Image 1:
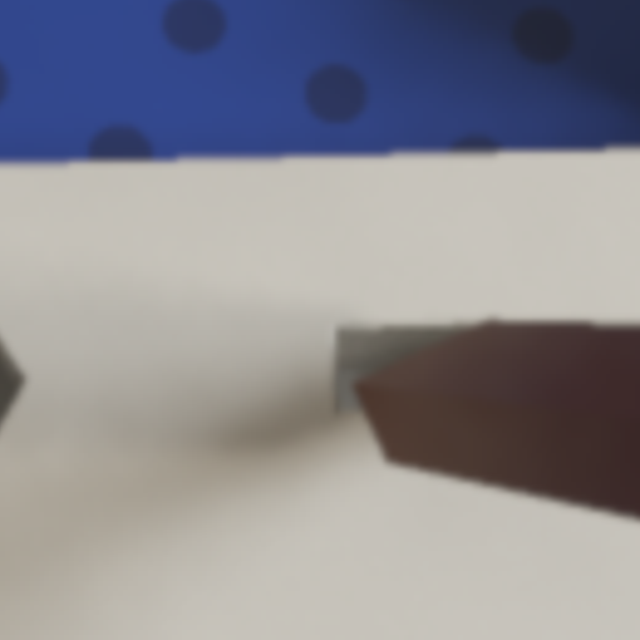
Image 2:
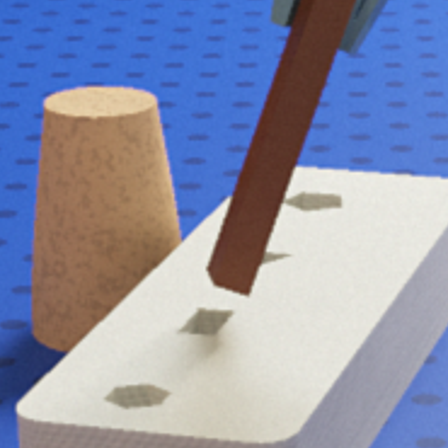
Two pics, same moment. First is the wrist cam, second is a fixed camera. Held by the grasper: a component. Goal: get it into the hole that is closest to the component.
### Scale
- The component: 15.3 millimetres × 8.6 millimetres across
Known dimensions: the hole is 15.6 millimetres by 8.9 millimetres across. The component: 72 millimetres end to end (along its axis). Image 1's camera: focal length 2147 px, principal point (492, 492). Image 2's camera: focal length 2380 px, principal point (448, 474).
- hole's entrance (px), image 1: (413, 365)
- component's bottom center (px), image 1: (436, 390)
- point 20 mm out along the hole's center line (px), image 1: (433, 308)
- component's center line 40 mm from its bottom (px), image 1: (605, 411)
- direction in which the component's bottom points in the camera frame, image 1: [-0.36, -0.08, 0.93]
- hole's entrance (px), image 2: (205, 321)
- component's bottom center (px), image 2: (227, 283)
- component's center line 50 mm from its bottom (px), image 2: (301, 75)
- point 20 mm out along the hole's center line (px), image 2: (202, 238)
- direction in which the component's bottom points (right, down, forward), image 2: [-0.35, 0.91, 0.24]
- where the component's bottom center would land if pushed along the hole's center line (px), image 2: (228, 321)
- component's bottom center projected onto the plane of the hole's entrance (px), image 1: (427, 414)
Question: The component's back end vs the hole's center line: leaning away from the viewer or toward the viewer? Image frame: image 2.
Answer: away
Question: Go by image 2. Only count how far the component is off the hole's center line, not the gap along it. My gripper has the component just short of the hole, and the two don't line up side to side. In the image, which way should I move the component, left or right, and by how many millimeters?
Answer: Left, 5.2 mm
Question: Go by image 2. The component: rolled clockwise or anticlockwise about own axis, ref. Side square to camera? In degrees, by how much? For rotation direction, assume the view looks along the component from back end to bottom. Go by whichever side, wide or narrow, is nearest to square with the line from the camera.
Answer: anticlockwise, 12°
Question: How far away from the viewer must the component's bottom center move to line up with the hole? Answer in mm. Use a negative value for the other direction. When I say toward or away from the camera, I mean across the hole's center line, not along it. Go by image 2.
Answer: 0.6
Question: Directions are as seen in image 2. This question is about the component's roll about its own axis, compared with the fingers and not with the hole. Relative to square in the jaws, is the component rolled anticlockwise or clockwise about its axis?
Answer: anticlockwise
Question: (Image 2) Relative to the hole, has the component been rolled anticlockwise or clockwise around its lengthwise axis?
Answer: anticlockwise
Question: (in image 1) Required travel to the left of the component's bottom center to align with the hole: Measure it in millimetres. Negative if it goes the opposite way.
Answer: 3.0
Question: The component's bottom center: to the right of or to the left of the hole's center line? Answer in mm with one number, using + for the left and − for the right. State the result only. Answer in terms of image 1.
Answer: -3.0
